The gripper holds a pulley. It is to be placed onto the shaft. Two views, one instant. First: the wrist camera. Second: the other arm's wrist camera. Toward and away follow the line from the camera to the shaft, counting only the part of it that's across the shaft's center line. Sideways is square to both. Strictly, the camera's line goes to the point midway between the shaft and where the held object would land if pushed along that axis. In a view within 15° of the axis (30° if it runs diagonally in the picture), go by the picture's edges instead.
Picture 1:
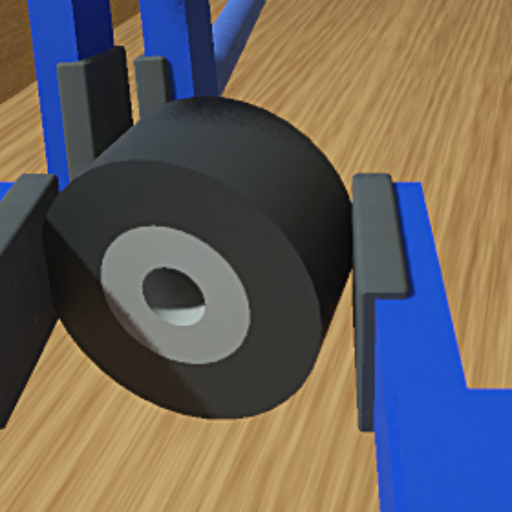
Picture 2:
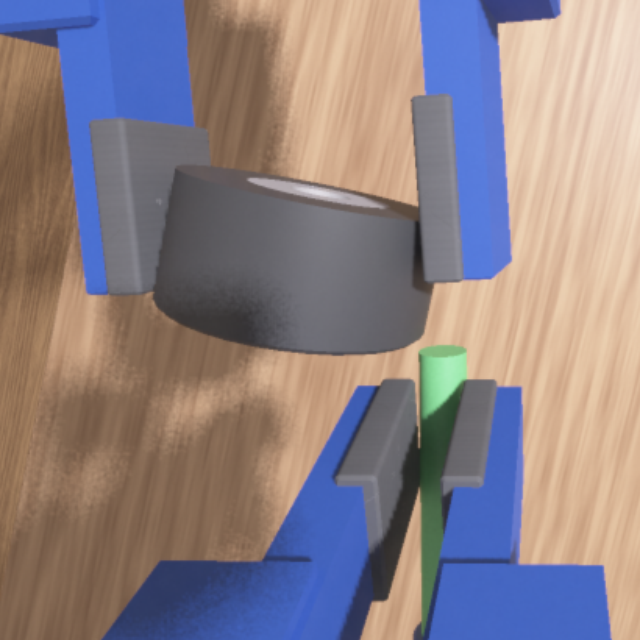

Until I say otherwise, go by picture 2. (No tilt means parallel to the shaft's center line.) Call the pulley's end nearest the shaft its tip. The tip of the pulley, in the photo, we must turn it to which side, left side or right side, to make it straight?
right
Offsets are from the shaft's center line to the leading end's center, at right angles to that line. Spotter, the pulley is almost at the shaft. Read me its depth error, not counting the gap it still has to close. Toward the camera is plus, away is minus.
+2.1 mm
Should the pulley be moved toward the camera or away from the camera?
away from the camera
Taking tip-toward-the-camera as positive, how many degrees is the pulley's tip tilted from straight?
-3 degrees
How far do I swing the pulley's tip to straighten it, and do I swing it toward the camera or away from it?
3°, toward the camera
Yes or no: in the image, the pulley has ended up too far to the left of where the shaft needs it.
Yes
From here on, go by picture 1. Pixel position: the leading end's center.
(231, 213)
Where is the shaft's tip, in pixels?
(120, 233)
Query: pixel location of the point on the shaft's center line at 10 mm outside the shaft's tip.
(101, 267)
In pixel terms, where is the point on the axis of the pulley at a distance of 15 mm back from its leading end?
(192, 269)
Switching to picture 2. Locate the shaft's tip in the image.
(442, 350)
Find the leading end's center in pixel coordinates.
(297, 313)
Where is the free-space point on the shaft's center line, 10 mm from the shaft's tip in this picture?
(442, 297)
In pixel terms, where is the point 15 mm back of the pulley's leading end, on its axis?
(313, 228)
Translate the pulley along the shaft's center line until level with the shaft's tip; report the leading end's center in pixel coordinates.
(298, 362)
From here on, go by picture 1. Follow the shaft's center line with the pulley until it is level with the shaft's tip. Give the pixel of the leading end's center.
(239, 186)
